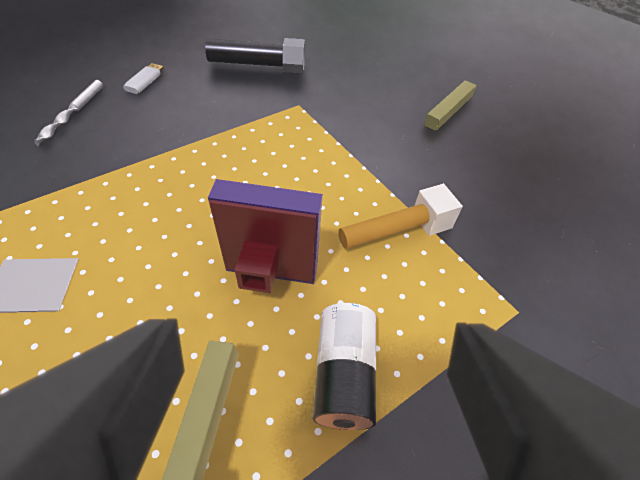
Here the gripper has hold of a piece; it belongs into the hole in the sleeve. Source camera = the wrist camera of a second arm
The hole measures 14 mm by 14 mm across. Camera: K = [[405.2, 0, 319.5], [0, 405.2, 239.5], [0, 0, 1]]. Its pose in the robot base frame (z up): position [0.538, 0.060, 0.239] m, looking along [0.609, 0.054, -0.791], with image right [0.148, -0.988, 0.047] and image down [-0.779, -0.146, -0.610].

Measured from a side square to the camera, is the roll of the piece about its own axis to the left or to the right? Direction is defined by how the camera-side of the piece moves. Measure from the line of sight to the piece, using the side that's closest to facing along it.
Left
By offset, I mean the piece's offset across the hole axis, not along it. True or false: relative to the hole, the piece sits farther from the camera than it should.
True
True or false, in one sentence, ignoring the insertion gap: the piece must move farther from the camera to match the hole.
False, it must not move farther from the camera.
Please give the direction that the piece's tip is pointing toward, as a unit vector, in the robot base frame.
[1.00, 0.00, 0.00]
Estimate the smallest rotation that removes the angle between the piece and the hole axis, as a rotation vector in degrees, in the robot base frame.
[0, 0, 0]
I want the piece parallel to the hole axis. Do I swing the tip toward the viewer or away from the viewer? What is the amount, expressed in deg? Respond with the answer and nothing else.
0 degrees
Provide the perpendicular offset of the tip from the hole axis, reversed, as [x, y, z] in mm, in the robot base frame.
[0.0, -5.3, 0.6]
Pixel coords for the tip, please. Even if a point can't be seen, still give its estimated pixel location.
(224, 346)
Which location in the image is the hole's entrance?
(253, 282)
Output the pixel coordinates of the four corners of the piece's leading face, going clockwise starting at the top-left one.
(209, 340), (233, 343), (238, 353), (215, 350)
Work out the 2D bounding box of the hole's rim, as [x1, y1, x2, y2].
[240, 274, 265, 290]
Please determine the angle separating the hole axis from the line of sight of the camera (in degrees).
60 degrees
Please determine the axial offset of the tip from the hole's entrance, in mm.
41.2 mm
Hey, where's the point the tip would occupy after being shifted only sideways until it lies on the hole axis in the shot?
(234, 347)
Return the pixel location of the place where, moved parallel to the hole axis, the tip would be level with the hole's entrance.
(244, 281)
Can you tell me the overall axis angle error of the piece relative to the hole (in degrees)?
0 degrees
